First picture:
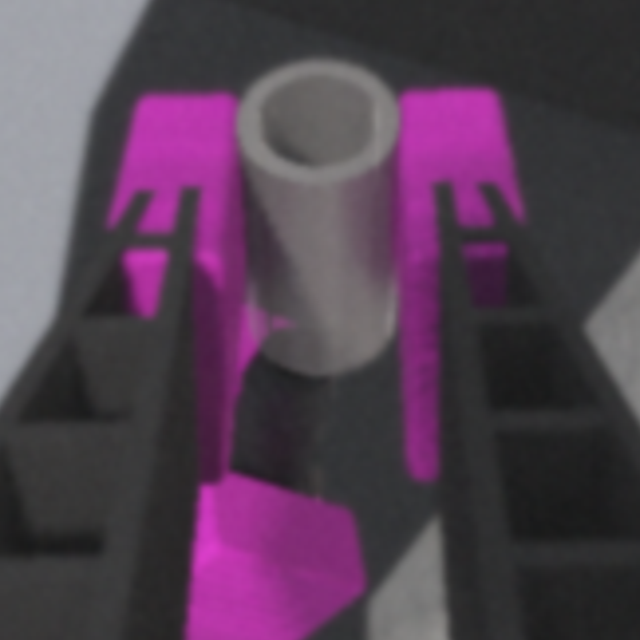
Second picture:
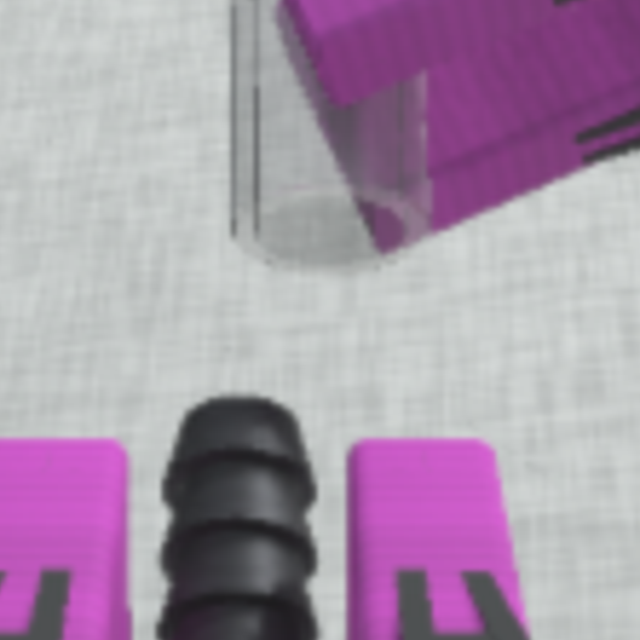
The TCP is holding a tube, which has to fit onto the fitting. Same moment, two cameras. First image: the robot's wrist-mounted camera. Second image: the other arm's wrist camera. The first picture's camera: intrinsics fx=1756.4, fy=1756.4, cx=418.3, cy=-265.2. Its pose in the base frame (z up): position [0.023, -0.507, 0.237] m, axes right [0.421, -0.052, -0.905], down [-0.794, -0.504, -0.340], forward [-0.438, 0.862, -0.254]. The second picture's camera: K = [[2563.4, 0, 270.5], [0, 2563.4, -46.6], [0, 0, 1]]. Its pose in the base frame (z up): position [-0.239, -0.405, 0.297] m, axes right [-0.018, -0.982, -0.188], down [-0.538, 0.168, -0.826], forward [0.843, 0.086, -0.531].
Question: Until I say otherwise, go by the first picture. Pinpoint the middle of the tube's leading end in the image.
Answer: (322, 312)
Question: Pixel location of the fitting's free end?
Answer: (296, 357)
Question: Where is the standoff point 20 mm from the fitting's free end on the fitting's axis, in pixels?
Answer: (334, 228)
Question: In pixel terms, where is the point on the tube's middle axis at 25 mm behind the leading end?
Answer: (318, 131)
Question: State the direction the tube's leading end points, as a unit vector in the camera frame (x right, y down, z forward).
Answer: [-0.02, 0.82, 0.57]
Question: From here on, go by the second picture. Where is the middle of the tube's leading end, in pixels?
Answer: (330, 232)
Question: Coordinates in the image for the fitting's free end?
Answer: (239, 429)
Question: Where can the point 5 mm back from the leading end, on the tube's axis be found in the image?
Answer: (328, 169)
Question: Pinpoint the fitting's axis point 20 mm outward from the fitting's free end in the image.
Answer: (242, 194)
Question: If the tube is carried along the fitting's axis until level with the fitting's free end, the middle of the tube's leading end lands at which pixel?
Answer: (334, 416)
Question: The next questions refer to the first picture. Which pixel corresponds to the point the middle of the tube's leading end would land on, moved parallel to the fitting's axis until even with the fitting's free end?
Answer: (292, 411)
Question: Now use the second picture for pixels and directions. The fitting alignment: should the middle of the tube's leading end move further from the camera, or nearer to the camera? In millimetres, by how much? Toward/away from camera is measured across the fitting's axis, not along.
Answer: Further, 1.4 mm
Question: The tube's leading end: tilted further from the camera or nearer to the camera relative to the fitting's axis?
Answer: Further
